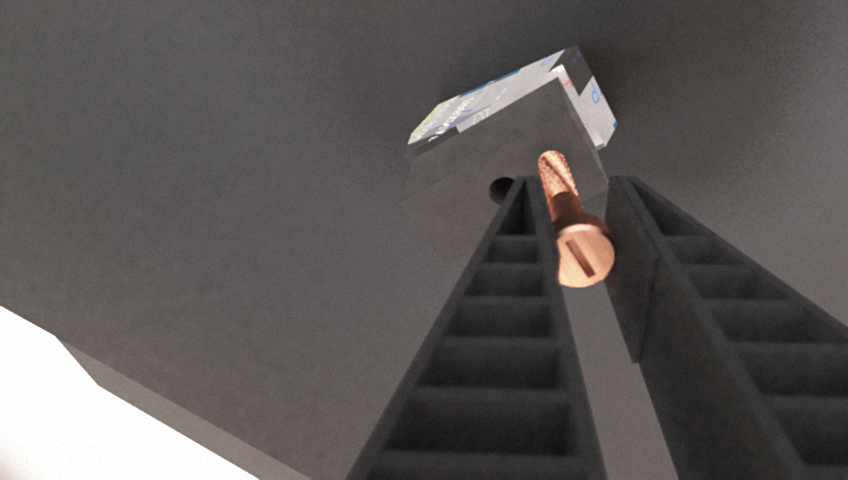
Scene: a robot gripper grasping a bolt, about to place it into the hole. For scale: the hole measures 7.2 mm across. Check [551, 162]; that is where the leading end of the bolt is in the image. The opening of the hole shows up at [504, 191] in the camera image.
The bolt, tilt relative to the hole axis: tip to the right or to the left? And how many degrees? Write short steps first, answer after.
Tip at [551, 162]
30 mm back along its center line: [571, 227]
If it were straight, that would be at [564, 231]
The difference has a component of 7.3 px to the right
At about 5.96 px/mm, that's 7.3 / 5.96 = 1.2 mm
Its back end leans asin(1.2 / 30) = 2° that way, so its tip points to the left
Final answer: Left, 2°

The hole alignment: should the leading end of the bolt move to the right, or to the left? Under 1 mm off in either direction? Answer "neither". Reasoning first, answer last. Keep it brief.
Tip at [551, 162], hole at [504, 191]
Gap along the axis ≈ 0.3 mm
Pushed straight in, it lands at [551, 162]
Its miss has a component of 49.0 px to the right
Scale that way ≈ 4.61 px/mm
Offset = 49.0 / 4.61 = 10.6 mm
Final answer: Left

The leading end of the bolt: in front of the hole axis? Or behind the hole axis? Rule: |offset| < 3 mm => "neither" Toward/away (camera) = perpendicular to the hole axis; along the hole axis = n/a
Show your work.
Tip at [551, 162], hole at [504, 191]
Gap along the axis ≈ 0.3 mm
Pushed straight in, it lands at [551, 162]
Its miss has a component of 24.0 px toward the viewer
Scale that way ≈ 4.14 px/mm
Offset = 24.0 / 4.14 = 5.8 mm
Final answer: In front

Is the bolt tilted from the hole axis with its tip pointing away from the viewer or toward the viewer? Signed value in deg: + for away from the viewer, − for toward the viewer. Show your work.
If it were straight, the bolt would be seen about 23° from end-on
It's seen about 23° from end-on
Its back end leans 23 - 23 = 0°
Final answer: 0

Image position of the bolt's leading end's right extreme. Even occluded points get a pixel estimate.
[565, 161]

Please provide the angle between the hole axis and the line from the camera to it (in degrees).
26°

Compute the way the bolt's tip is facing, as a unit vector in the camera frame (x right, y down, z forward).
[0.07, -0.49, 0.87]

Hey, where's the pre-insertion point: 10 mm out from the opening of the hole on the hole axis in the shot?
[505, 212]

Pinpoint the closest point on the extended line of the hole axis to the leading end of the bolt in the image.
[504, 192]
